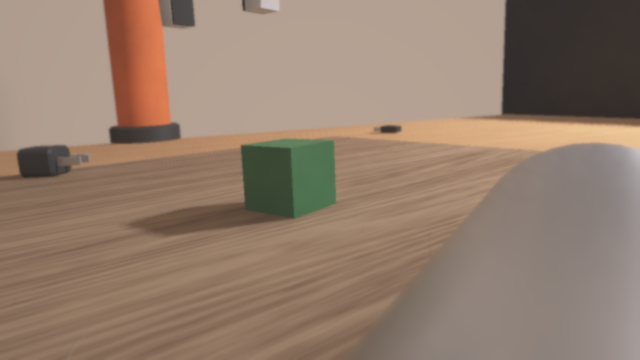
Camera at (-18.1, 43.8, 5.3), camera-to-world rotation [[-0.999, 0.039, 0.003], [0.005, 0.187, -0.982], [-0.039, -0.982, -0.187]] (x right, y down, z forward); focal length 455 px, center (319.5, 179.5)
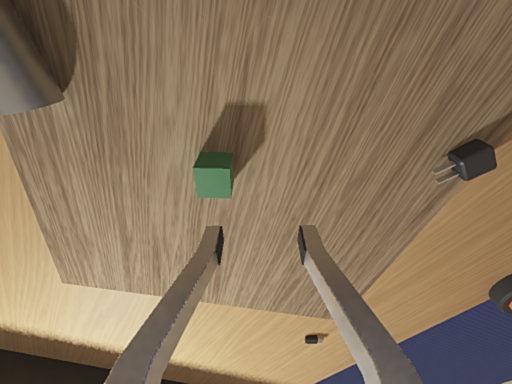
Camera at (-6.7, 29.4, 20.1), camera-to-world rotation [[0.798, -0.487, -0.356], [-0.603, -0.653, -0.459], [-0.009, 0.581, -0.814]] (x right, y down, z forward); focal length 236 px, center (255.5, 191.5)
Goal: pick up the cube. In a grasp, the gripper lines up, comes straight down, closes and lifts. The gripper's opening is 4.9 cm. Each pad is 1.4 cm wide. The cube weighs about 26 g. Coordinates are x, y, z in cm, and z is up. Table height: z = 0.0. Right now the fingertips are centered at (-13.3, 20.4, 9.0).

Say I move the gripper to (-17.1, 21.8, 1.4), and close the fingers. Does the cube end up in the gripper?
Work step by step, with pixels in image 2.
Open fingertips: (192, 183) and (244, 182)
Their height above the table: 1.4 cm
Way in: clear.
The fingers overlap it by 1.7 cm from their tips.
Width at the pads: 3.0 cm
Once gripped, the pads press on it head-on.
Weight: about 26 g
Center of mass: (215, 174), 1.2 cm horizontally from the middle of where it's gripped
The pads can hold that.
Answer: Yes.

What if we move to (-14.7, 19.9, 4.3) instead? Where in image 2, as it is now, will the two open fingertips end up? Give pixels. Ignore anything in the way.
(220, 203) and (278, 202)

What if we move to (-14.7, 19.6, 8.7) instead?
(216, 245) and (285, 244)

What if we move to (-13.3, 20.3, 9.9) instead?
(222, 243) and (300, 242)

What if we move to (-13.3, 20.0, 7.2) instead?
(229, 217) and (297, 217)
